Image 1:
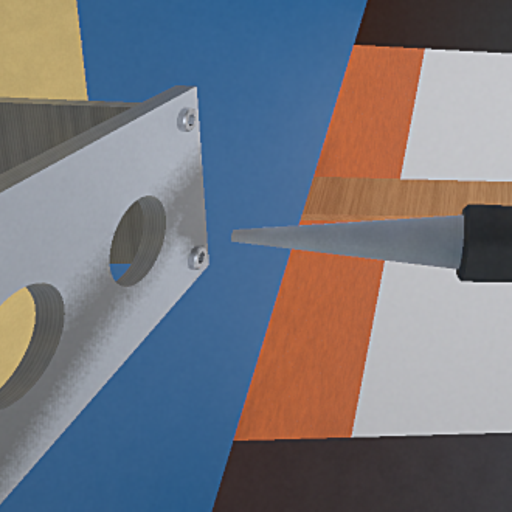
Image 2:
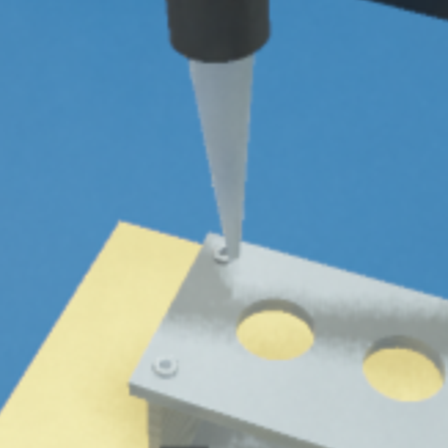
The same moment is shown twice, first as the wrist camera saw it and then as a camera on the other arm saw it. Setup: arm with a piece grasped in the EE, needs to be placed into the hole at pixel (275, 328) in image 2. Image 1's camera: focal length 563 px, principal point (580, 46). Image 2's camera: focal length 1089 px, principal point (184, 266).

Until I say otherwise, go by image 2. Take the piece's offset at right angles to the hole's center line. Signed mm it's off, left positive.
9 mm
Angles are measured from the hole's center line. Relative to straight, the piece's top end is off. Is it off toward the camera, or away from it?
away
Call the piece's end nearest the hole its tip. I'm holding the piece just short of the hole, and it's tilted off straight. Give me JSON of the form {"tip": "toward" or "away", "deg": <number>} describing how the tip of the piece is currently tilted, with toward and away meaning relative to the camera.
{"tip": "toward", "deg": 7}
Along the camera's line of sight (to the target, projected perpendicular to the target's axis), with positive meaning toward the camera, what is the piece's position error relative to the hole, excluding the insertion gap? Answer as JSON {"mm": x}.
{"mm": -9}
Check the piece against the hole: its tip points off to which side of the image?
Right
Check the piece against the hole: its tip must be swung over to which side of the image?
Left
